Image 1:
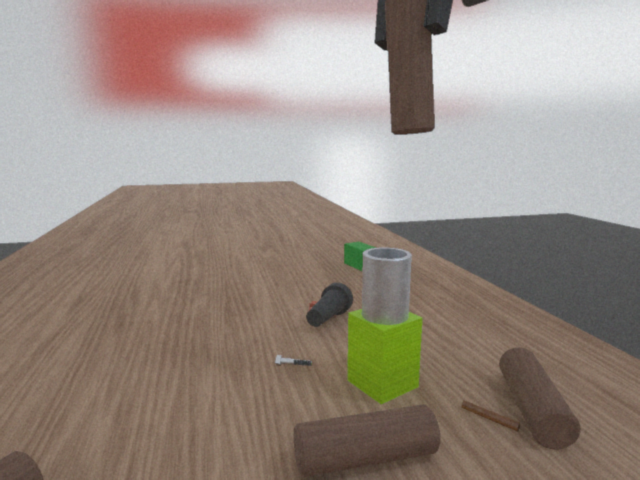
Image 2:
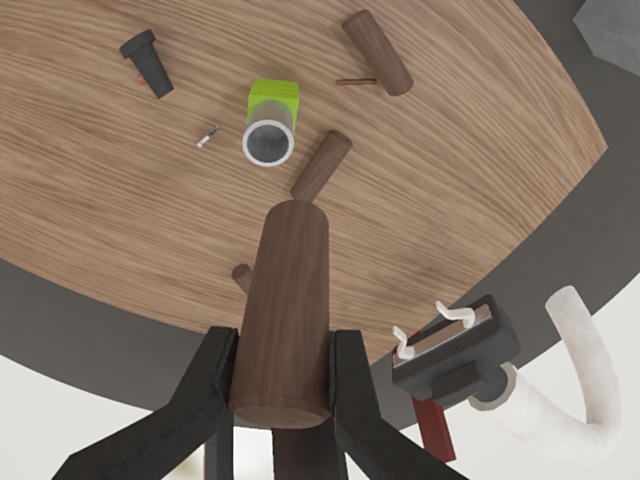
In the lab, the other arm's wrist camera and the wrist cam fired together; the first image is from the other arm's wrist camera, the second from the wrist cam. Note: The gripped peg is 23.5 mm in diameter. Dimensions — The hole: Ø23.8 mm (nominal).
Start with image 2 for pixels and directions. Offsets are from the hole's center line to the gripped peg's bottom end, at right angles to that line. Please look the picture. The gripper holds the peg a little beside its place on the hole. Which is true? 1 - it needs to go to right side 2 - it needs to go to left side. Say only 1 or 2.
2
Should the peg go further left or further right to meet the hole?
left
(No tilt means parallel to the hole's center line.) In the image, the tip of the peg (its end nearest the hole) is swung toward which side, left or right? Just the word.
right
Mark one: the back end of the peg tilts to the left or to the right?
left
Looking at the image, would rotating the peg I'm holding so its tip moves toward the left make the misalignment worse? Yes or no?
No
